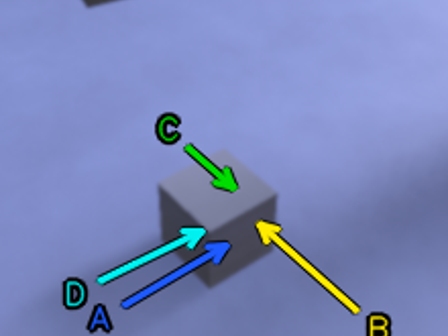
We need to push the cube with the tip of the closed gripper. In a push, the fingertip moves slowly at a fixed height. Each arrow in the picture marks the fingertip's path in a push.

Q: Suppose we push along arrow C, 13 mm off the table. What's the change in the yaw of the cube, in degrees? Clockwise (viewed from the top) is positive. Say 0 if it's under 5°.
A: 24
